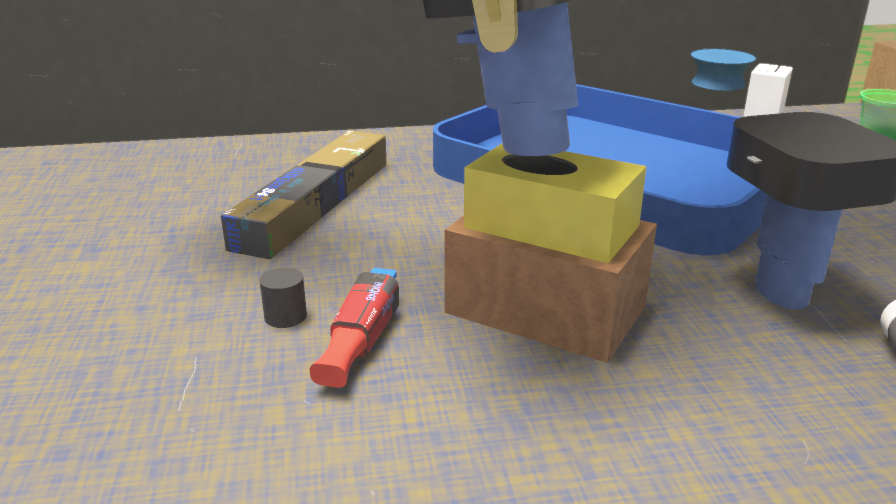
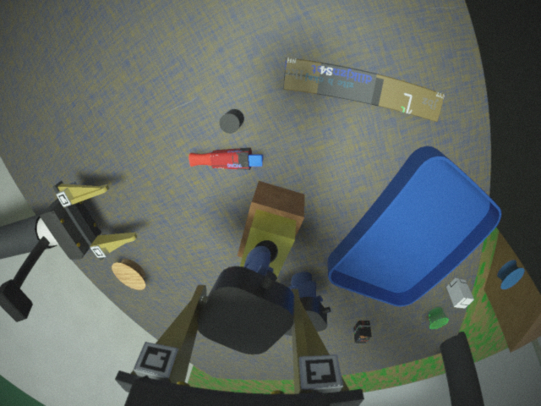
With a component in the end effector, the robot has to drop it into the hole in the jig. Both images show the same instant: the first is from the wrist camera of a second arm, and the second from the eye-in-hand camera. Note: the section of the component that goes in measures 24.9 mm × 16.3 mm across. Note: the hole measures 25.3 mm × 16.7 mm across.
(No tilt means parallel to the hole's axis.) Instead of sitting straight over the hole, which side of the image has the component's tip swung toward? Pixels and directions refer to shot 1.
Right

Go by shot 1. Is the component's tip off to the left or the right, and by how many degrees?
The right, 10.4°

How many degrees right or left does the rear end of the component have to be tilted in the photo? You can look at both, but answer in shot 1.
10.4° right.

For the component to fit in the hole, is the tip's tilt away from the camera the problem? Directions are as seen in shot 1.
No

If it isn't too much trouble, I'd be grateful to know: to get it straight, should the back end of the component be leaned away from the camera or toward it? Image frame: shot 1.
Toward

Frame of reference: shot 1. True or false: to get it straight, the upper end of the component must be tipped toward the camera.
True

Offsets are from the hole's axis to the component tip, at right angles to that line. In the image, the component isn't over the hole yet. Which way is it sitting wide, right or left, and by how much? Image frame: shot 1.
Left, 1 mm

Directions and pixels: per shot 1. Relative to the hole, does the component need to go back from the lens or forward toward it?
Back from the lens, 4 mm.
